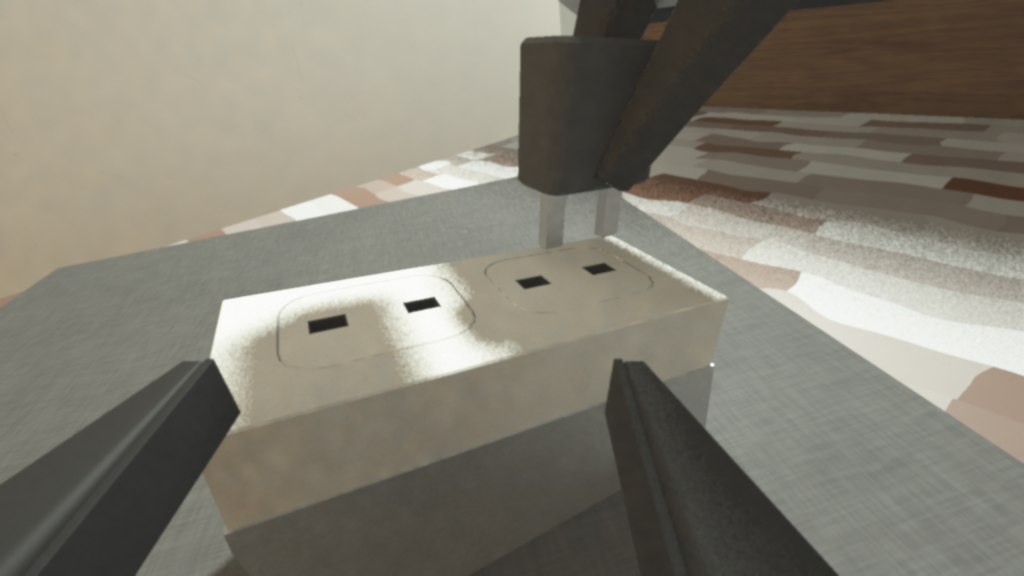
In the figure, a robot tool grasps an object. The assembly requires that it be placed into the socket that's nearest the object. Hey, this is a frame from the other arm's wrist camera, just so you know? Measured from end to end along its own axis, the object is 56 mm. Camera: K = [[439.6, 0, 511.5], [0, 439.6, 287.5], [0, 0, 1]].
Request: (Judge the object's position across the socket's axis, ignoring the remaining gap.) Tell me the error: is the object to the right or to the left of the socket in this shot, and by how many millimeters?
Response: To the right, 3 millimeters
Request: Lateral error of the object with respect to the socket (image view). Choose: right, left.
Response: Right
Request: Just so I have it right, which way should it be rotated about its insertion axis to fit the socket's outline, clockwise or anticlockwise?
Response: Clockwise
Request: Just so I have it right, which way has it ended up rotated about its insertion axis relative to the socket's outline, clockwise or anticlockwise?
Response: Anticlockwise
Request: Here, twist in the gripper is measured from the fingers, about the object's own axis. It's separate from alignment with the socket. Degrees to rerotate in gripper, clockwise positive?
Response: +5°
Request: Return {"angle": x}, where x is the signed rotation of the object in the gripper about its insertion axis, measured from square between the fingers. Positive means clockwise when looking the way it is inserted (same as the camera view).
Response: {"angle": -5}
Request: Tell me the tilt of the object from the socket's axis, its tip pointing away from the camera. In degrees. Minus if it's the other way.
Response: 0
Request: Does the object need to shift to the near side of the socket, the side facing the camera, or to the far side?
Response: near
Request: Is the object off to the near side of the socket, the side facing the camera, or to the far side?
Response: far
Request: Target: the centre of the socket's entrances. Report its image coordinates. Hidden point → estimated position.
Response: [567, 275]
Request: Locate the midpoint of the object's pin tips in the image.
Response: [578, 240]
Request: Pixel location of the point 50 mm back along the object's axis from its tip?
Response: [594, 64]
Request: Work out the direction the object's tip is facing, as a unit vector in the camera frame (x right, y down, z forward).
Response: [-0.01, 0.89, 0.46]
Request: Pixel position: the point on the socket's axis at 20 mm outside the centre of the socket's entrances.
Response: [572, 207]
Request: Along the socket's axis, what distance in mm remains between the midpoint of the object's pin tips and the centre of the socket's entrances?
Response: 4 mm
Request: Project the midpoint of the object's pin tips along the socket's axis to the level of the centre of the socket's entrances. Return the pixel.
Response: [577, 251]
